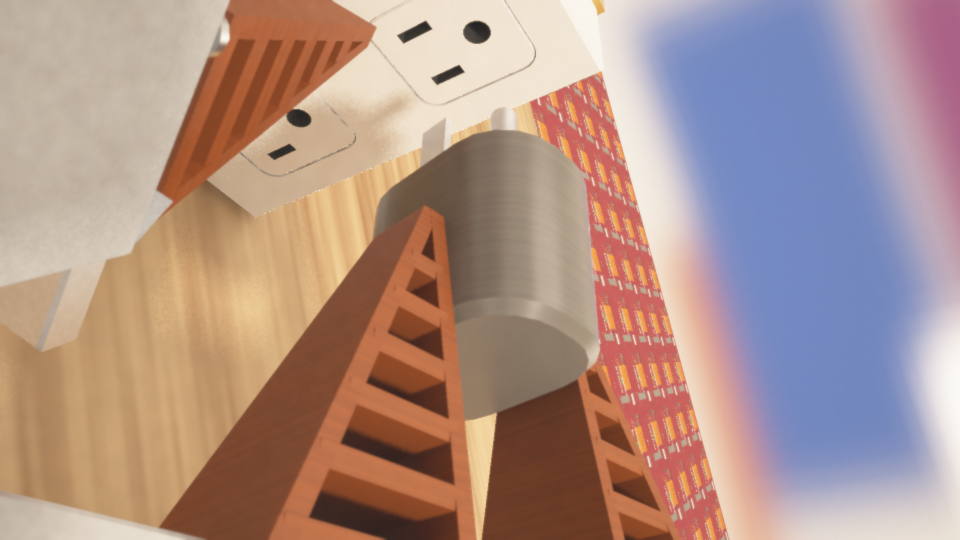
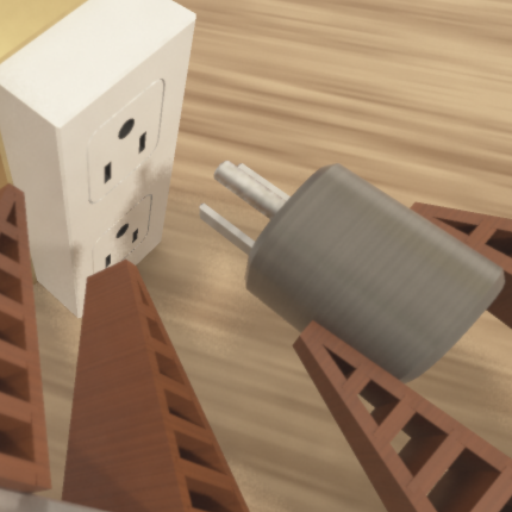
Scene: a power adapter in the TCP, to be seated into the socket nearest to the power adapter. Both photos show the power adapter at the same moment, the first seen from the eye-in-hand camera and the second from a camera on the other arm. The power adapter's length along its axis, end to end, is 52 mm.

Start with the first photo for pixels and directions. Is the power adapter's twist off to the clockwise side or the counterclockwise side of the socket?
counterclockwise

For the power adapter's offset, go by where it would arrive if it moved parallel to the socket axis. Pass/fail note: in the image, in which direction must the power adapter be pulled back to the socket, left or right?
Left

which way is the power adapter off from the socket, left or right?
right
